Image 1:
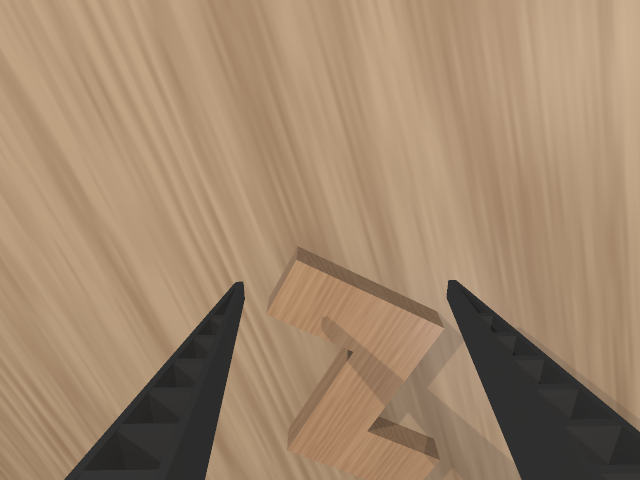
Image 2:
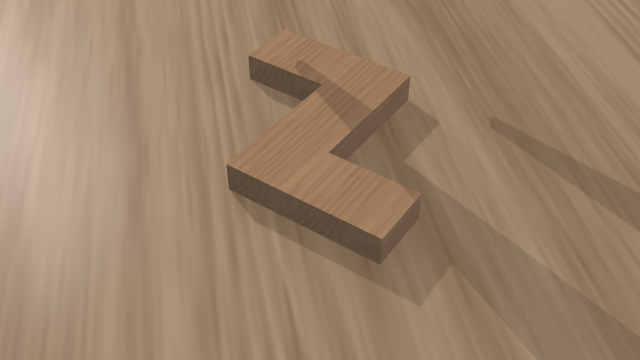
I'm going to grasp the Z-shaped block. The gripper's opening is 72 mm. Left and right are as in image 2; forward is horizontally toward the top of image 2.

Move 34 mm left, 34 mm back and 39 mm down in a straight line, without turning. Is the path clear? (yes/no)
no
